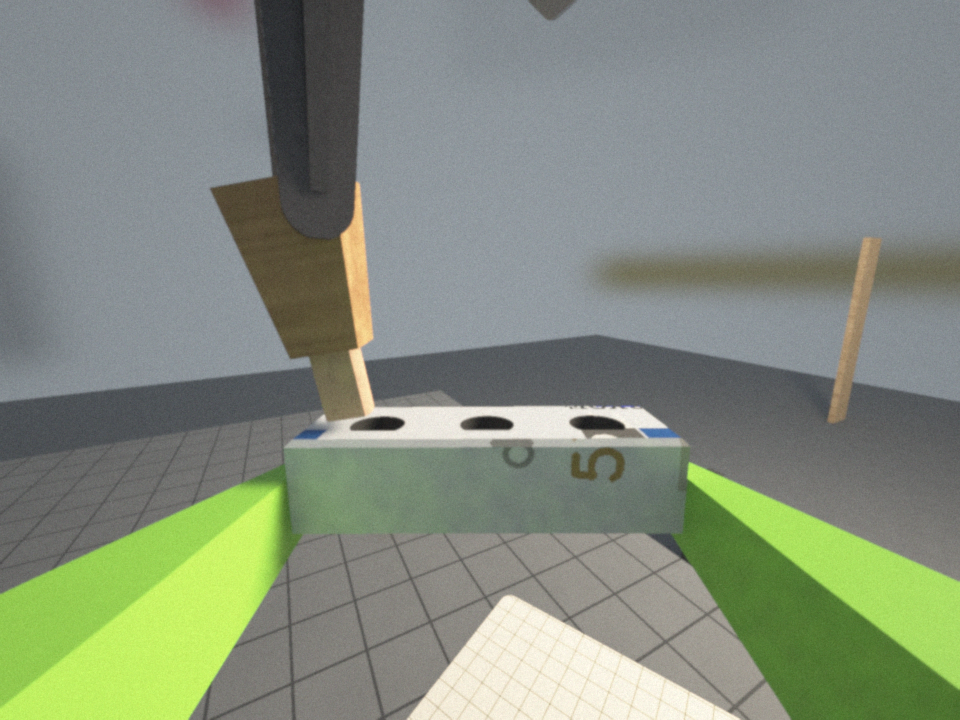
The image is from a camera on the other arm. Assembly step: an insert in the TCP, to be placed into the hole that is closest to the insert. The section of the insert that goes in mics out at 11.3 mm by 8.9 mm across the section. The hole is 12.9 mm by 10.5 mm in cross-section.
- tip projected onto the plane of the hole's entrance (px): [351, 426]
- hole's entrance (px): [377, 424]
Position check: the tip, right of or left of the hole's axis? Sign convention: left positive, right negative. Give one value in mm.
6.1
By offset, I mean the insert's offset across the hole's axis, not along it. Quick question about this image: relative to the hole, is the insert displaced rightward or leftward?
It's displaced leftward.
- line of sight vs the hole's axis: 70.7 deg
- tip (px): [351, 414]
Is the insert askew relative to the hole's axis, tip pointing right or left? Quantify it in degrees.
9.4 deg right
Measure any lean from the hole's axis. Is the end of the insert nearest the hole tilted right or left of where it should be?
right
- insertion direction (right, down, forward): [0.01, 0.98, 0.18]
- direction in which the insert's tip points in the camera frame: [0.16, 0.96, 0.24]
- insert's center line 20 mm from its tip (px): [330, 333]
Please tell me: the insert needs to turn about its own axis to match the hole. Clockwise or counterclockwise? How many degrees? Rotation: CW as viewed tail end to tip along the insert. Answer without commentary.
0.4 deg counterclockwise
